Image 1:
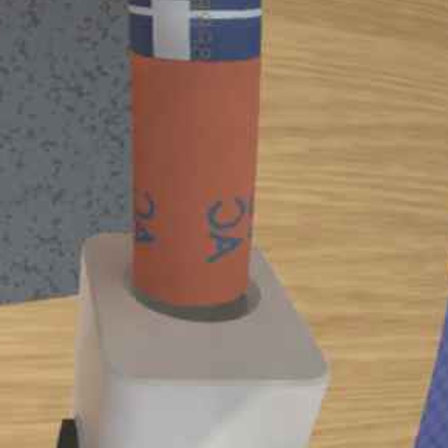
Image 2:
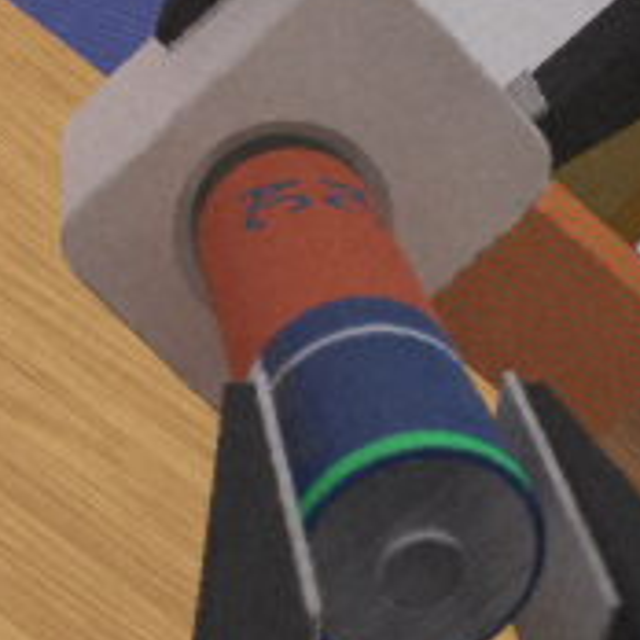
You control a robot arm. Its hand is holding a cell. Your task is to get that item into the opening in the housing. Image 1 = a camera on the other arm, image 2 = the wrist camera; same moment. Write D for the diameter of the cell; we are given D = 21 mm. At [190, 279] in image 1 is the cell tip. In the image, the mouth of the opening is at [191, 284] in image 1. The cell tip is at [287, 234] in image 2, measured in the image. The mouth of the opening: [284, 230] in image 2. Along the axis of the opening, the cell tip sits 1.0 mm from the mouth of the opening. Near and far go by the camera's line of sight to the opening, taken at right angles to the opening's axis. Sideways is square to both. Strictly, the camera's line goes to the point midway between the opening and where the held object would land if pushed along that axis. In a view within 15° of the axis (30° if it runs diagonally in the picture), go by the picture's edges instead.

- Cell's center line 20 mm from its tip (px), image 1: [194, 175]
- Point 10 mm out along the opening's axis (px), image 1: [199, 234]
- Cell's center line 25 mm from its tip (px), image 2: [324, 325]
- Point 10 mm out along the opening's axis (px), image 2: [294, 255]
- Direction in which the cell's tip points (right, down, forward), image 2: [0.02, -0.36, 0.93]
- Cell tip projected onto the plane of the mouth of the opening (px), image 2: [286, 232]
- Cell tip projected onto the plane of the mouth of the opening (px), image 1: [189, 284]
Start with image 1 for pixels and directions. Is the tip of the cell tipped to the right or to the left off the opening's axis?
Right
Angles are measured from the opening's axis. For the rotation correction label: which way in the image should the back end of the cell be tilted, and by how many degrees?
Right, 5°
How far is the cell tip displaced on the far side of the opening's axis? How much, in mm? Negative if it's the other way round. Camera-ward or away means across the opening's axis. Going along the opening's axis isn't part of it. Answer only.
-0.2
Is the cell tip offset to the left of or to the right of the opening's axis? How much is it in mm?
0.4 mm left
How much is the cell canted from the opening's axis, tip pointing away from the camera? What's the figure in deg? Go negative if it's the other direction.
-1
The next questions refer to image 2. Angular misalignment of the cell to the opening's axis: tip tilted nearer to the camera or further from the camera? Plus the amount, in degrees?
5° nearer
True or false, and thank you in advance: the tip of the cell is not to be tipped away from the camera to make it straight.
False
